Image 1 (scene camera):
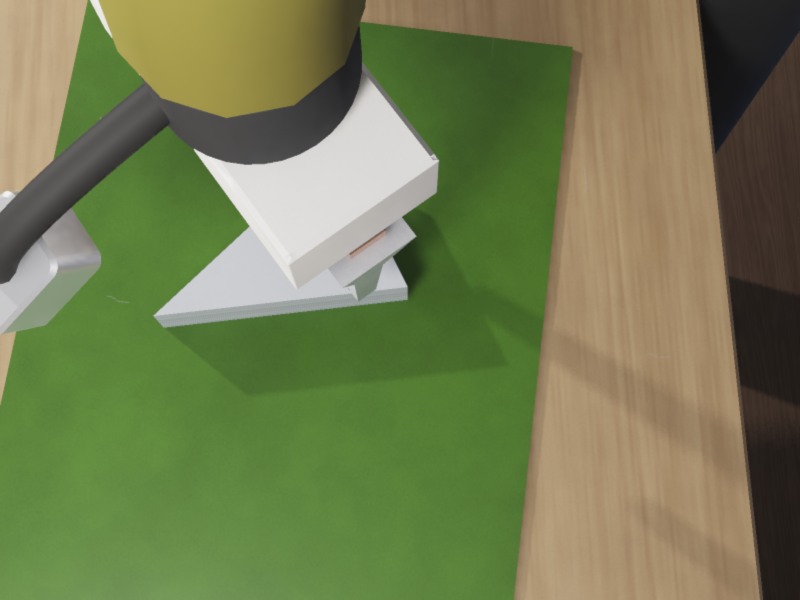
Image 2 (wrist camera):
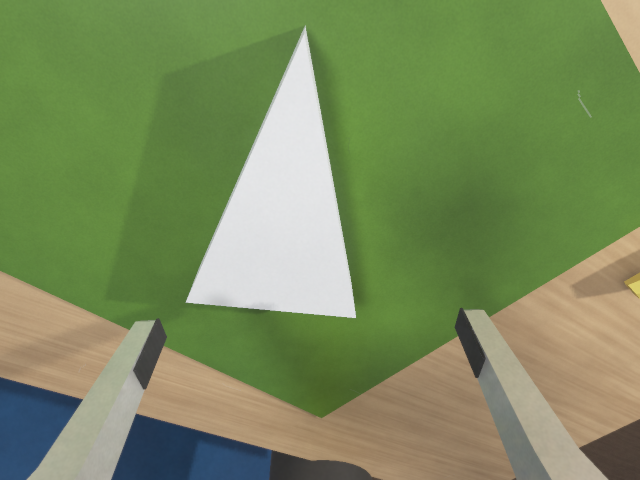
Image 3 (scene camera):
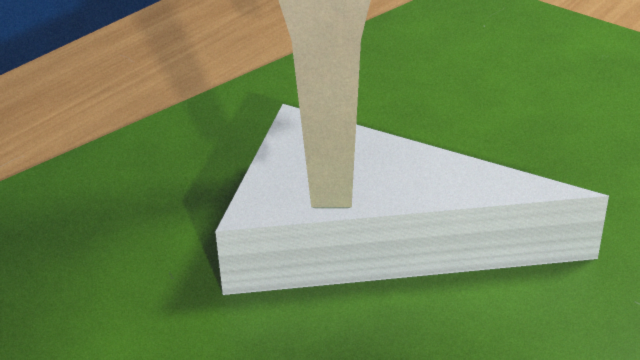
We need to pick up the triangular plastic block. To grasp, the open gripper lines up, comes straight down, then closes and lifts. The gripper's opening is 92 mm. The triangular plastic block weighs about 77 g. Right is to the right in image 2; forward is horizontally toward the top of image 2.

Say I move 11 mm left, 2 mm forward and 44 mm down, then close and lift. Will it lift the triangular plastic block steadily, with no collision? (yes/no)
yes

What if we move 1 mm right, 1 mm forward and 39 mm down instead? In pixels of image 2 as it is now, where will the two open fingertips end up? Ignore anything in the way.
[198, 250] and [429, 242]
